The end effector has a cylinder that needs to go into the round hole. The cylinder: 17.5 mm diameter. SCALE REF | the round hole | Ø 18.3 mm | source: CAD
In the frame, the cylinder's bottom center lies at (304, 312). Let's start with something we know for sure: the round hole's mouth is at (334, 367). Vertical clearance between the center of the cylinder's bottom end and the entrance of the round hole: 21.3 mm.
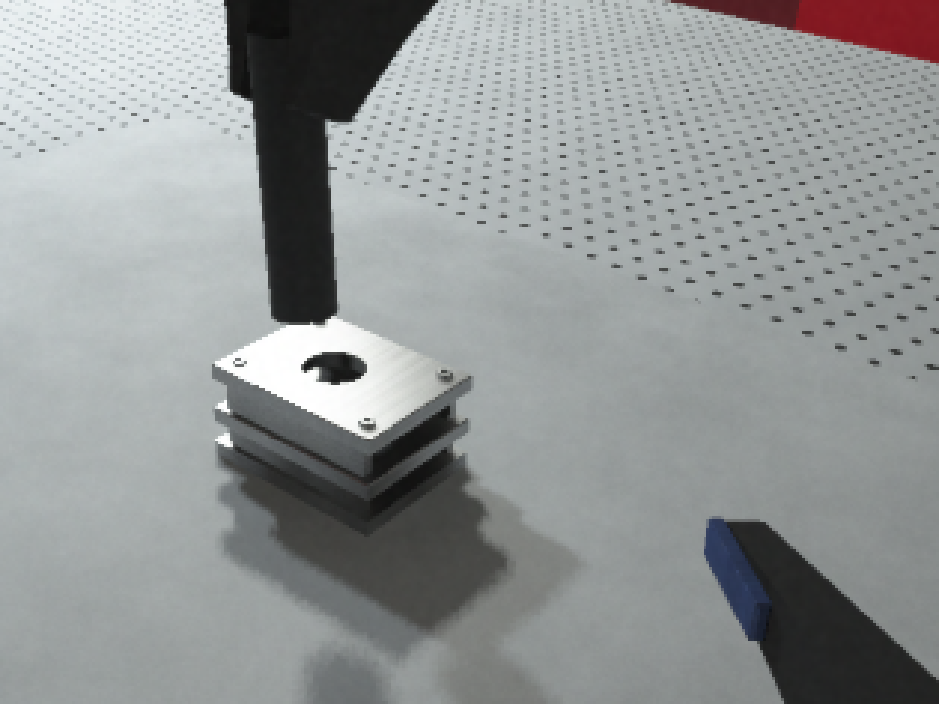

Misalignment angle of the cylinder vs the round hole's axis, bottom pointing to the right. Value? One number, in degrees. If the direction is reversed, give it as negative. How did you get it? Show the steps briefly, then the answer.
Bottom at (304, 312)
50 mm back along its center line: (290, 122)
If it were straight, that would be at (303, 126)
The difference has a component of 13.9 px to the left
At about 4.13 px/mm, that's 13.9 / 4.13 = 3.4 mm
Its rear end leans asin(3.4 / 50) = 4° that way, so its bottom points to the right
So: +4
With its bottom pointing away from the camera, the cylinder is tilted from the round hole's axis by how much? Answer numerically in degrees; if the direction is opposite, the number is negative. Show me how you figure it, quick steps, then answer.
If it were straight, the cylinder would be seen about 63° from end-on
It's seen about 68° from end-on
Its rear end leans 68 - 63 = 5° further from the camera, so its bottom points nearer to the camera
So: -5
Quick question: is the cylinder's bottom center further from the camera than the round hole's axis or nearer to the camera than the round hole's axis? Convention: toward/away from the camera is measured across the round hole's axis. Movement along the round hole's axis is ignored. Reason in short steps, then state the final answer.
Bottom at (304, 312), round hole at (334, 367)
Gap along the axis ≈ 21.3 mm
Pushed straight in, it lands at (304, 382)
Its miss has a component of 15.1 px nearer to the camera
Scale that way ≈ 1.84 px/mm
Offset = 15.1 / 1.84 = 8.2 mm
So: nearer
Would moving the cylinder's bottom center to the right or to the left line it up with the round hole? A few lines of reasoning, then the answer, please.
Bottom at (304, 312), round hole at (334, 367)
Gap along the axis ≈ 21.3 mm
Pushed straight in, it lands at (304, 382)
Its miss has a component of 29.1 px to the left
Scale that way ≈ 3.66 px/mm
Offset = 29.1 / 3.66 = 8.0 mm
So: right
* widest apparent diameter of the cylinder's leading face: 67 px
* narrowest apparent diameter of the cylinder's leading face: 25 px
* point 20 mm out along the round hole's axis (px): (334, 302)
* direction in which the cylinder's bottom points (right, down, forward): [0.06, 0.91, 0.41]
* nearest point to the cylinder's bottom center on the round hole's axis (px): (334, 298)
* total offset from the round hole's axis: 11.4 mm
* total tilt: 6°
